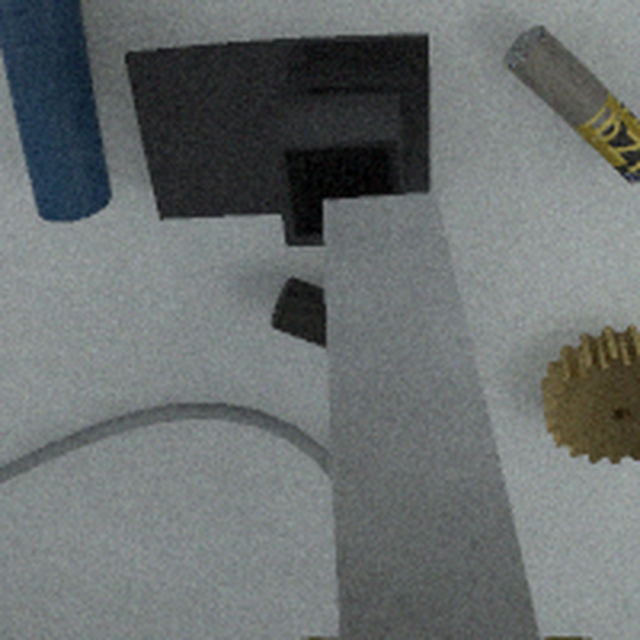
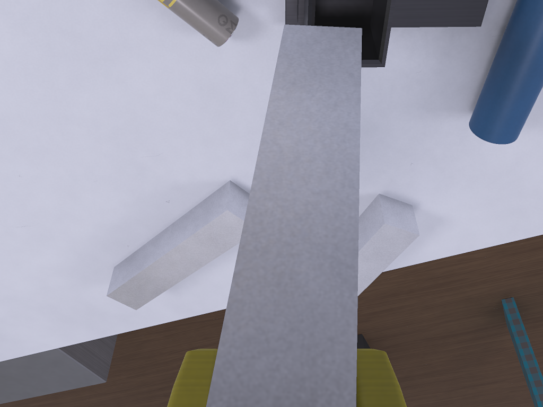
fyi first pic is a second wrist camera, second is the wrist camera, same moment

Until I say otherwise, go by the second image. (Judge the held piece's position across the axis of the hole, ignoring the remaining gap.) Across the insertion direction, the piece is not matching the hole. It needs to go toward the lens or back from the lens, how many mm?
Back from the lens, 2.6 mm.
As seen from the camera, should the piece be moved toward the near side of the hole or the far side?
far
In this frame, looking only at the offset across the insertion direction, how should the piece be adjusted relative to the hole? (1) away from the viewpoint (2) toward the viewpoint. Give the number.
1
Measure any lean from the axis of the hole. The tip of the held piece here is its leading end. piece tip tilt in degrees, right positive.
7
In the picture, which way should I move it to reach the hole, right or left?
right
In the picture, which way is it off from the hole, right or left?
left
